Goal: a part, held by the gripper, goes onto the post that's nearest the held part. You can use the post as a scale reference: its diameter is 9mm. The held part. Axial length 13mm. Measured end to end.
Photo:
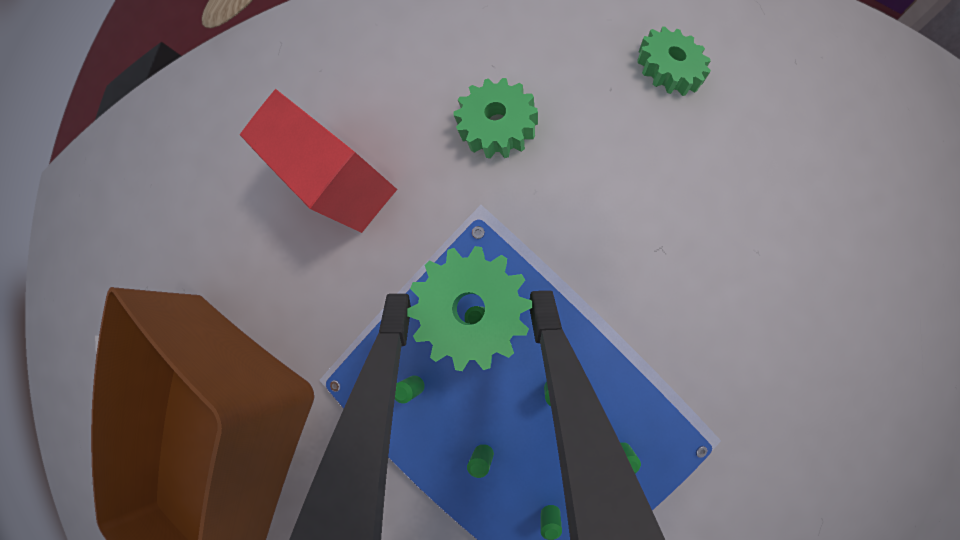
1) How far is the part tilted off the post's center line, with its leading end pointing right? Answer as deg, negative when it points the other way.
-5
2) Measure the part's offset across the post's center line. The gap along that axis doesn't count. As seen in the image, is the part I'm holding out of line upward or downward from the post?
upward
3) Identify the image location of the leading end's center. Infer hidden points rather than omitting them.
(471, 308)
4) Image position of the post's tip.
(475, 317)
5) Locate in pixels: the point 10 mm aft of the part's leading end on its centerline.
(469, 308)
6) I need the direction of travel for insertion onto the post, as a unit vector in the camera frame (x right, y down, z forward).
[0.16, 0.09, 0.98]
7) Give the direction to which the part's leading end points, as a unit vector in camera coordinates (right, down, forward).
[0.08, 0.09, 0.99]
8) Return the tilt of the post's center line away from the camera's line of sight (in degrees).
9°
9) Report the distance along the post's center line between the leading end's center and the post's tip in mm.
Unclear when looking along the axis: probably 3 to 18 mm. A look from the side would help.
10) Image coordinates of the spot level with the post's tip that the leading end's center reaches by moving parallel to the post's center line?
(475, 309)
